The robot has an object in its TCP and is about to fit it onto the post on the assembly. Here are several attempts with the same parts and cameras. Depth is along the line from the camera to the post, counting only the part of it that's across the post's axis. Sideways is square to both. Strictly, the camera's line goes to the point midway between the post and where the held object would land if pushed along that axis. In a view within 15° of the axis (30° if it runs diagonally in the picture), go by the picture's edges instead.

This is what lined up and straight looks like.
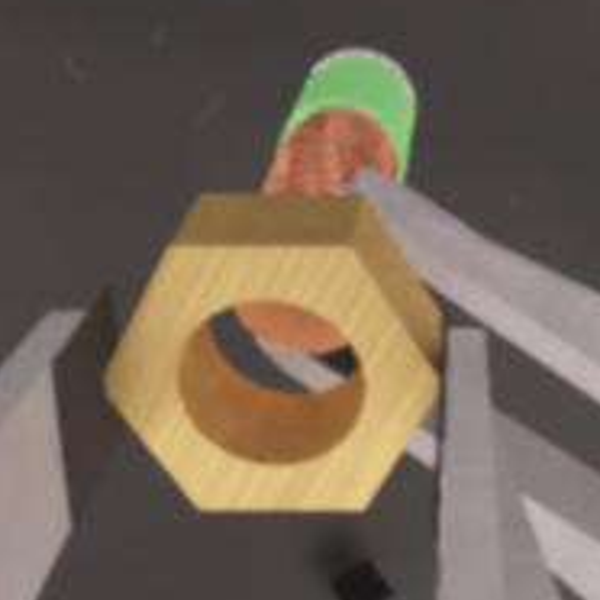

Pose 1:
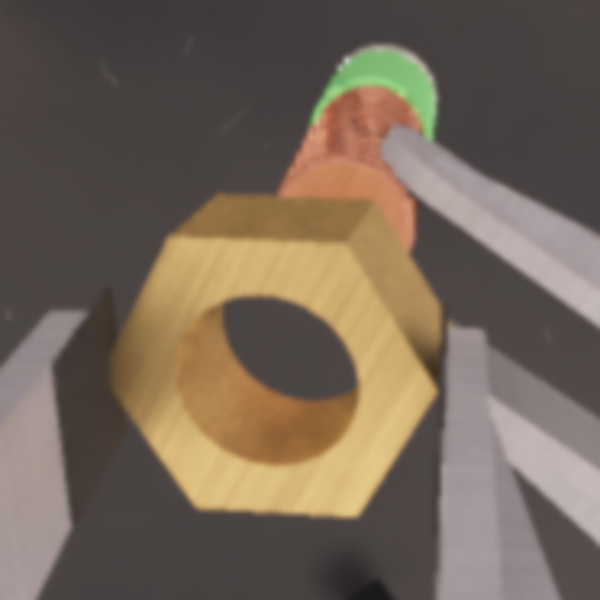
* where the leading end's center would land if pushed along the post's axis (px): x=323, y=266

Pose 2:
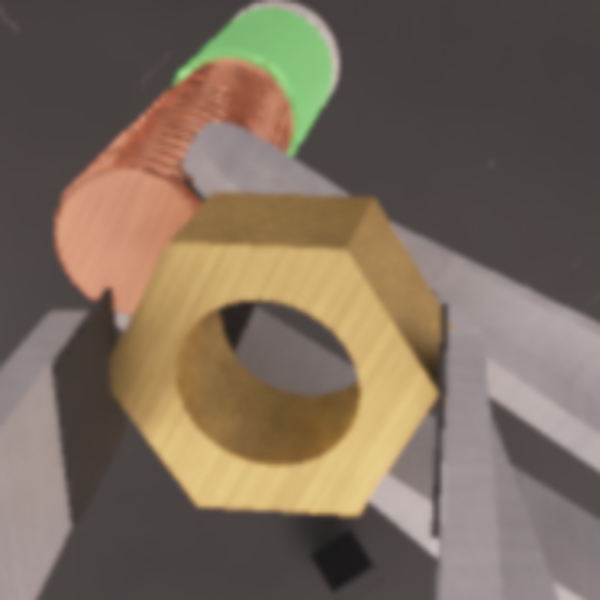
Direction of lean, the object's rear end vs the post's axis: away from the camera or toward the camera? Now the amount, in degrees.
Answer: 0°
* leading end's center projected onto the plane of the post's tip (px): x=306, y=310

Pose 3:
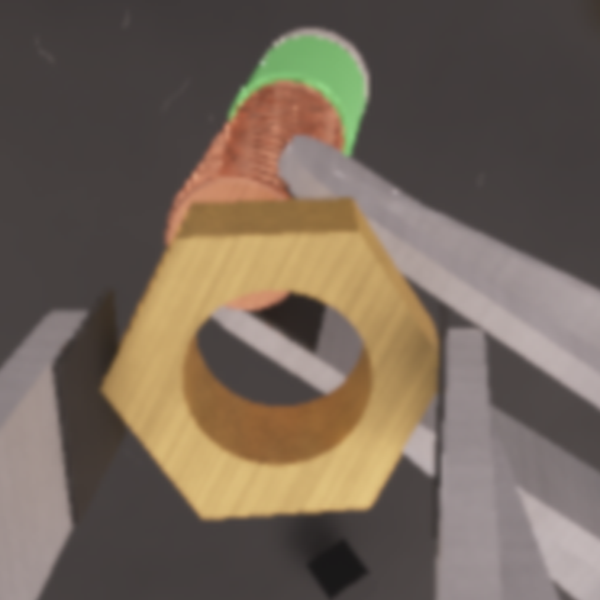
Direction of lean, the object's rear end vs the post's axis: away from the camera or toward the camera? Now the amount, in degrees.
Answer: 9° toward
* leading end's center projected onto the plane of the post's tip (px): x=301, y=266

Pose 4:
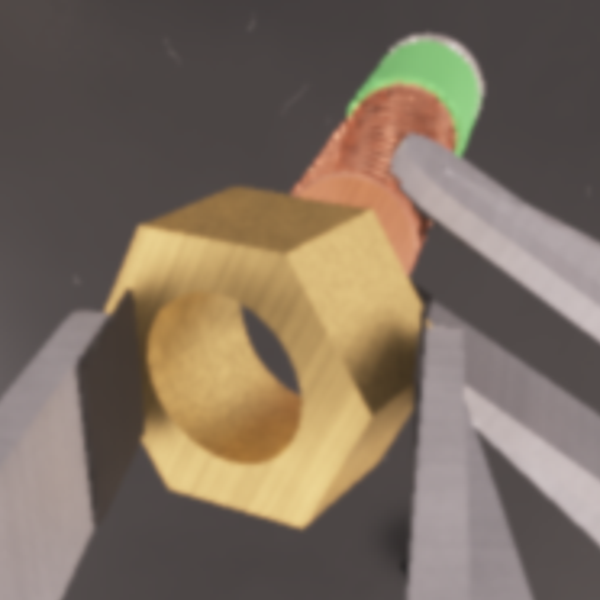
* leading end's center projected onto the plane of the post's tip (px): x=349, y=250
